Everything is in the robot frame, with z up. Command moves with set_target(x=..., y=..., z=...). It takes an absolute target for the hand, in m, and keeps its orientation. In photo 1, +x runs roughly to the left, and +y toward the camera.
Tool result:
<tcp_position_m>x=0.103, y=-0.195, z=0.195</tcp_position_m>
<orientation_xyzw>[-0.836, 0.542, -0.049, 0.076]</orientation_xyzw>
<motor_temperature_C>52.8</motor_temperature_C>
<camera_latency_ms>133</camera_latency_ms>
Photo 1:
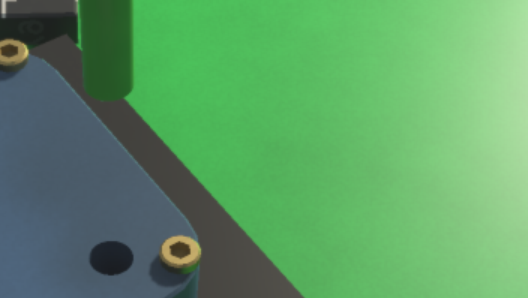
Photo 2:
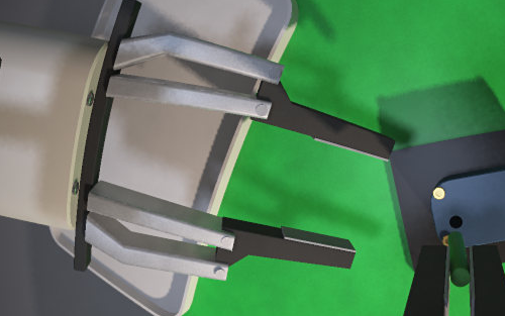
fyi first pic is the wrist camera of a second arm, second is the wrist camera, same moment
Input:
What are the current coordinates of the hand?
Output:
x=0.103, y=-0.195, z=0.195
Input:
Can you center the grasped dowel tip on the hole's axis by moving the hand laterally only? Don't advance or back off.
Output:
set_target(x=0.103, y=-0.195, z=0.195)
